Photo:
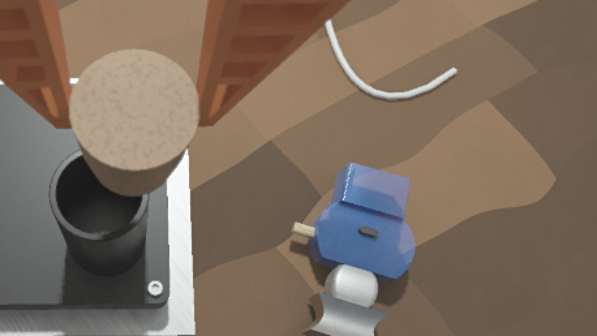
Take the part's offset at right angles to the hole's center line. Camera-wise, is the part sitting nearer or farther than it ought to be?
nearer
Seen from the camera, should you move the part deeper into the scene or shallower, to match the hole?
Deeper
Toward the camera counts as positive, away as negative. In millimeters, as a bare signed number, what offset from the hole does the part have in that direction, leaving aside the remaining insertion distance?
0.8
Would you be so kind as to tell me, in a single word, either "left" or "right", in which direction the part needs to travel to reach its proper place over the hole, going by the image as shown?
left
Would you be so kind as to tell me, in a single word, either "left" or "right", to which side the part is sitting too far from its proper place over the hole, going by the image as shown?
right
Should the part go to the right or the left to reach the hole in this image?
The left
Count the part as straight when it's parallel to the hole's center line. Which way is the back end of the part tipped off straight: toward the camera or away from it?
The back end is tipped toward the camera.
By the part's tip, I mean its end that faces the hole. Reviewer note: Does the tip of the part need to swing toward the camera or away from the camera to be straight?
The tip needs to swing 3° toward the camera.
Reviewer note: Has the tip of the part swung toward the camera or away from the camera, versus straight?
The tip has swung 3° away from the camera.
